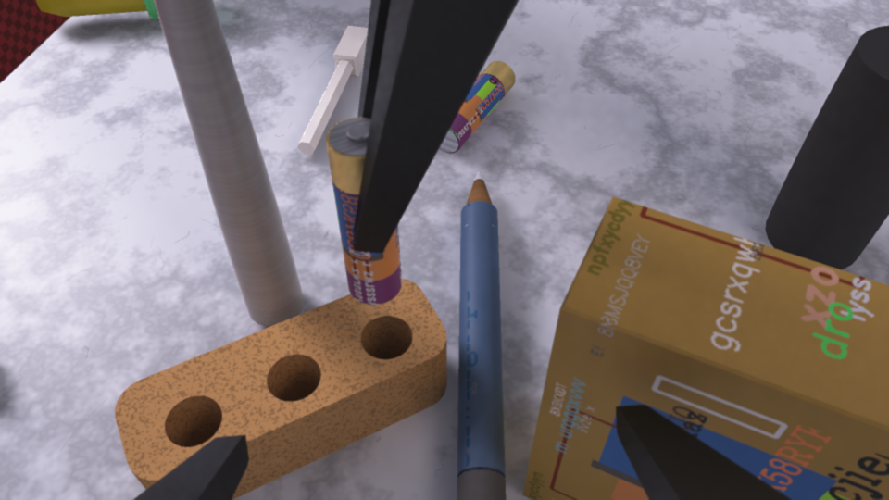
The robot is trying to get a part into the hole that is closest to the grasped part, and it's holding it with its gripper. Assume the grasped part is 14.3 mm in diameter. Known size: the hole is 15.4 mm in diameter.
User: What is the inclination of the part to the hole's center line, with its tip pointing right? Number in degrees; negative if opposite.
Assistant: 0
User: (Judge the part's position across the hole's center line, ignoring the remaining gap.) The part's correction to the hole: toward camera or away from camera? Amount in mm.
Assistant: Away from camera, 1.2 mm.
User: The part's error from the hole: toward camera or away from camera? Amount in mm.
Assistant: Toward camera, 1.2 mm.
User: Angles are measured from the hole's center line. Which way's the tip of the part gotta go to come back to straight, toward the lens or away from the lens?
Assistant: Away
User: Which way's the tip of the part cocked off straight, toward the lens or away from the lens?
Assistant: Toward
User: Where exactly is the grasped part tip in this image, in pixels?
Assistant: (375, 284)
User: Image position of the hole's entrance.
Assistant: (386, 337)
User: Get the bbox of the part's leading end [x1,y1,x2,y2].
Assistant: [348, 264, 402, 305]
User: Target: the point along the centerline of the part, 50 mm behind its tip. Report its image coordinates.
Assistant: (358, 135)
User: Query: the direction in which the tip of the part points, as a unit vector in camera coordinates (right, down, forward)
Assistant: [0.01, 0.67, 0.74]
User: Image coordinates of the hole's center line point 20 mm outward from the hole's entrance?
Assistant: (382, 297)
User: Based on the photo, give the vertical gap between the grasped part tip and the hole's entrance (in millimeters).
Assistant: 27.4 mm
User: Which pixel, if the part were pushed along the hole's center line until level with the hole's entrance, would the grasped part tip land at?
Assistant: (382, 341)
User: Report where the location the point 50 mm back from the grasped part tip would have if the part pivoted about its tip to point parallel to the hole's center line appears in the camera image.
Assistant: (357, 143)
